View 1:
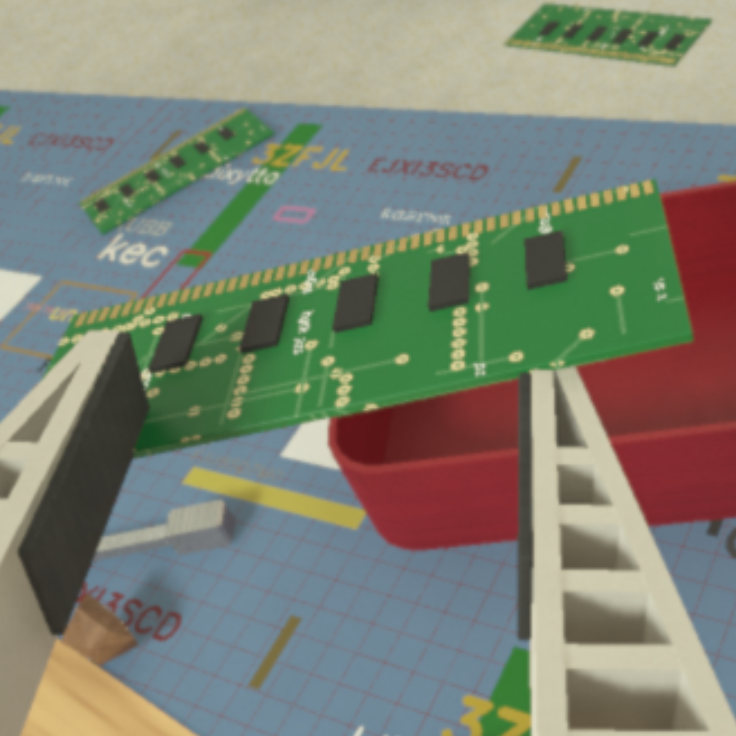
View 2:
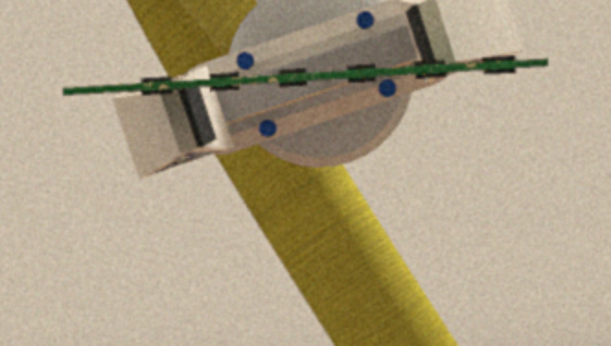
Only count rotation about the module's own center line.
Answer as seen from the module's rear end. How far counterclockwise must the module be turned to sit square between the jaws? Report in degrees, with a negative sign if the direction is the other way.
-15

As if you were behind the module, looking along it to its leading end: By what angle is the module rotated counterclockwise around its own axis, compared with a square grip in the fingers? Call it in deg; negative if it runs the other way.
15
